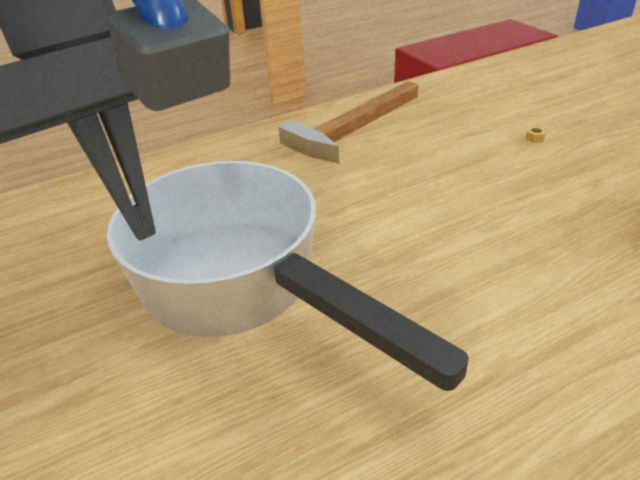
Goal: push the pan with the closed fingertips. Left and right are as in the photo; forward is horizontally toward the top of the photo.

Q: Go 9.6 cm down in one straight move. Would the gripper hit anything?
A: No.
